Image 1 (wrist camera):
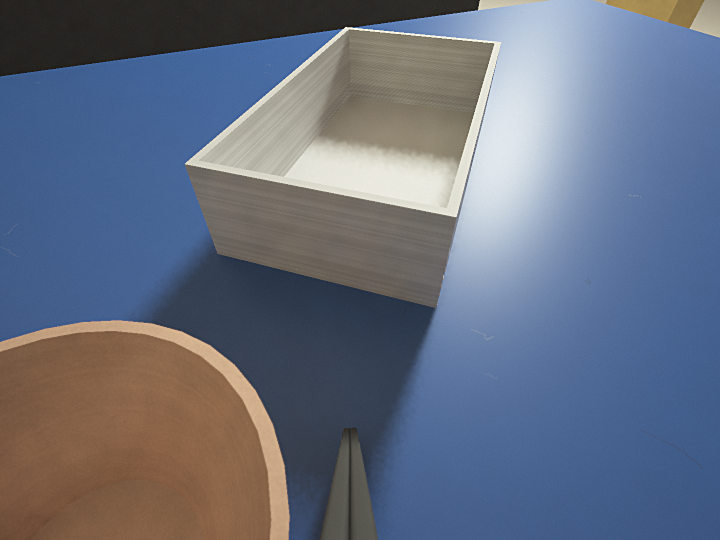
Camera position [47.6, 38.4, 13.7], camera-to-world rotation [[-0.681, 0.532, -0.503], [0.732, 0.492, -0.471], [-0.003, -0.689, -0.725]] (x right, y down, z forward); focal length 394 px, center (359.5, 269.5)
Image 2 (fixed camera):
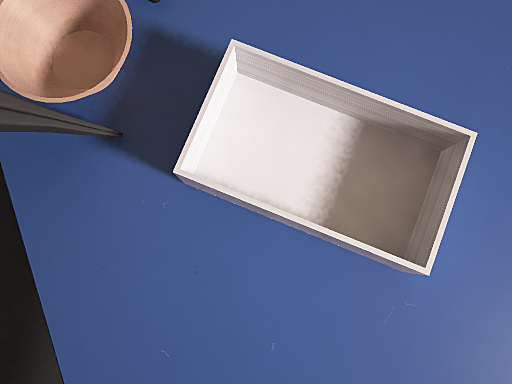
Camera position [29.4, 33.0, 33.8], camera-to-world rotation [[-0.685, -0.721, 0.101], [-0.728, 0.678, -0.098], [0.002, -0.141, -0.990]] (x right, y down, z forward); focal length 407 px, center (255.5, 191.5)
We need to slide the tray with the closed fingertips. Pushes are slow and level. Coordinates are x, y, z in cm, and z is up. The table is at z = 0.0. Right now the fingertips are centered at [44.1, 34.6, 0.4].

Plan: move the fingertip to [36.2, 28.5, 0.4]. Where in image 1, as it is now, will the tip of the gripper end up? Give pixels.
[370, 233]

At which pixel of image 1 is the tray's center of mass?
[379, 144]

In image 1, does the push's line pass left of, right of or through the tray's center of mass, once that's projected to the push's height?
Through it

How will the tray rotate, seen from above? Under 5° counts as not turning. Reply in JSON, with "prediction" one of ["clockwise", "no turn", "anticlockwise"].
{"prediction": "no turn"}

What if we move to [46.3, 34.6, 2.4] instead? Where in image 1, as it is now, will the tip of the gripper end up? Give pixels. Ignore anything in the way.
[289, 466]

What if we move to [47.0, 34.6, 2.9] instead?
[267, 480]
